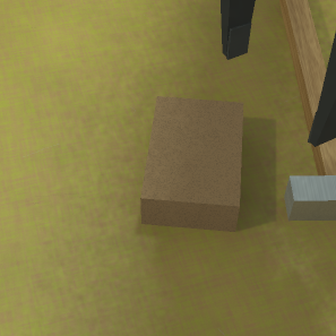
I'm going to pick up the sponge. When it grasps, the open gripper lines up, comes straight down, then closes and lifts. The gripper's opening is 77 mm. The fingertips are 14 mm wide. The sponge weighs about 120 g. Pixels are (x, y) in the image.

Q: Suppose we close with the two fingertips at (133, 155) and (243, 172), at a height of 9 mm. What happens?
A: It's held firmly, and lifts cleanly.
